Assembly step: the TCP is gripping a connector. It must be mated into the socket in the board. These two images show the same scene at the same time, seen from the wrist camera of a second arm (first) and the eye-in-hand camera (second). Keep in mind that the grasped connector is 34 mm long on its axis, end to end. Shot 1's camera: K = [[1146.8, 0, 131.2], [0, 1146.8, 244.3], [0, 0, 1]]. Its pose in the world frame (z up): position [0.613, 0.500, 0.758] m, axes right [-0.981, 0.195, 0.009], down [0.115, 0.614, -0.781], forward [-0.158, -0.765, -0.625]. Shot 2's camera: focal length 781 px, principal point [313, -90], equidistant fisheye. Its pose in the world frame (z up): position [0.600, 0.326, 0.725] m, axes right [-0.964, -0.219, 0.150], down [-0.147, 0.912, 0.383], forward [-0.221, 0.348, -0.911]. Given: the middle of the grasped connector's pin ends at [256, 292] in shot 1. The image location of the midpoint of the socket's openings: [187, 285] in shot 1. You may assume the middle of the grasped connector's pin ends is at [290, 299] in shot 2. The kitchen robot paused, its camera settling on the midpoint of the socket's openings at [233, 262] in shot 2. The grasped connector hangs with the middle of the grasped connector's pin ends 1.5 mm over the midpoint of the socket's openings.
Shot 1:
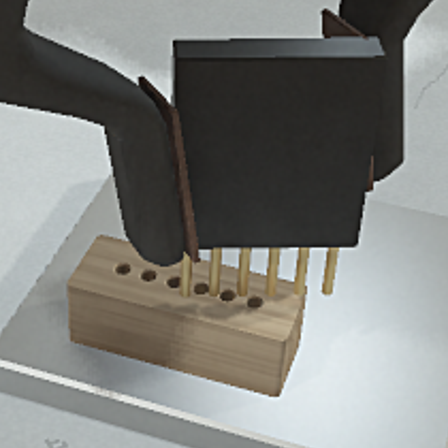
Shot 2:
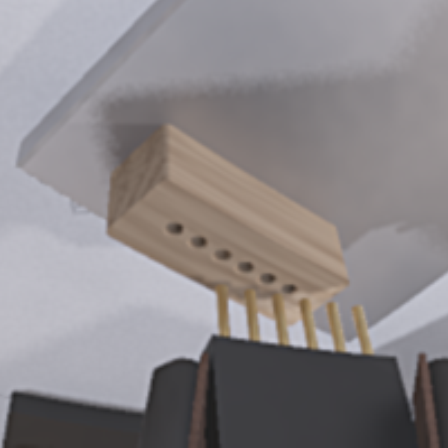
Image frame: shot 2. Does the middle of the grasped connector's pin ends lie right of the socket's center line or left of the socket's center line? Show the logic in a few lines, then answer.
Tip at [290, 299], socket at [233, 262]
Gap along the axis ≈ 1.5 mm
Pushed straight in, it lands at [289, 290]
Its miss has a component of 51.8 px right
Scale that way ≈ 8.5 px/mm
Offset = 51.8 / 8.5 = 6.1 mm
Final answer: right

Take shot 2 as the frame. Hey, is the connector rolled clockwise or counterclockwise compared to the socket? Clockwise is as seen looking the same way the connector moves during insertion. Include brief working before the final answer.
Across its tip, its midline runs from [217, 286] to [360, 308]
Matched to the socket, that would run from [232, 269] to [343, 324]
So it's rolled about 22° counterclockwise
Final answer: counterclockwise

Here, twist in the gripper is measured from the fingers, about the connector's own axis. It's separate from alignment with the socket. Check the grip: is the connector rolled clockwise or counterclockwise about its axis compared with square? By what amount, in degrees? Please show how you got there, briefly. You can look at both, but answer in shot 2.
Across its tip, its midline runs from [217, 286] to [360, 308]
Square in the fingers, that would run from [213, 305] to [367, 290]
So it's rolled about 23° clockwise
Final answer: clockwise, 23°

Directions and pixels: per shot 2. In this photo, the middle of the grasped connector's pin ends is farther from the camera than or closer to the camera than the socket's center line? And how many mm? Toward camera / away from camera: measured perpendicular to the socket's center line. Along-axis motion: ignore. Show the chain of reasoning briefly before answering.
Shot 2: tip at [290, 299], socket at [233, 262]
Shot 1: tip at [256, 292], socket at [187, 285]
Let g be the gap along the axis, d the offset away from shot 2's camera, and s the offset to the right in shot 2
s ≈ 6.1 mm
In shot 2 it looks 5.2 mm out along the axis: 0.75 g + 0.66 d - 0.03 s = 5.2
In shot 1 it looks -0.5 mm out along the axis: 0.76 g - 0.56 d + 0.33 s = -0.5
Solving: g = 1.5 mm, d = 6.5 mm
Final answer: farther, 6.5 mm

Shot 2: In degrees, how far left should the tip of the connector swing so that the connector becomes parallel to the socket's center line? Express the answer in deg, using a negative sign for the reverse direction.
+1
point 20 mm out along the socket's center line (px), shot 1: [193, 153]
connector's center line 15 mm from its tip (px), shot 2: [308, 402]
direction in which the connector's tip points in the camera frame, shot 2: [-0.14, -0.39, 0.91]
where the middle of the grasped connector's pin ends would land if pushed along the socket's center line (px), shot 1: [255, 301]

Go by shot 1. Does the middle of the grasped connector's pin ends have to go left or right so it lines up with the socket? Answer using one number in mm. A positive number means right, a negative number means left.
-8.6

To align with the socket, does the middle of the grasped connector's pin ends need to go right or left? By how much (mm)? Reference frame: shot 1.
left, 8.6 mm
